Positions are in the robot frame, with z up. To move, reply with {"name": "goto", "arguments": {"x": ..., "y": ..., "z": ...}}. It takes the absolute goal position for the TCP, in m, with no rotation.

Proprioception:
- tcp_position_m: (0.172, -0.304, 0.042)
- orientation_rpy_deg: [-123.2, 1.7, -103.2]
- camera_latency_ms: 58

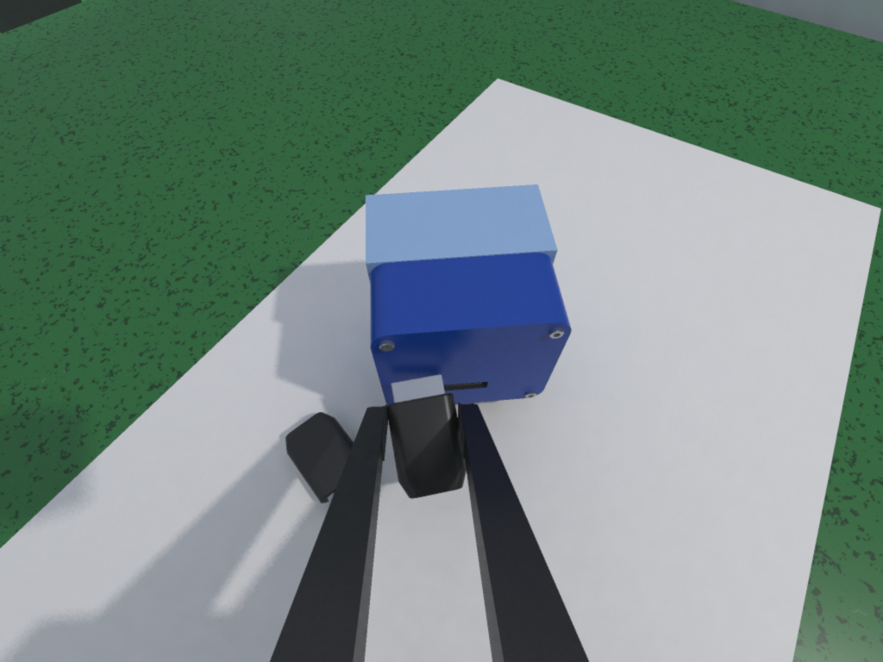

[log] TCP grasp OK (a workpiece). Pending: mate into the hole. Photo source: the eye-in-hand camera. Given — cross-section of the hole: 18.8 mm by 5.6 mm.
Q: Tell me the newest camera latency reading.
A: 58 ms
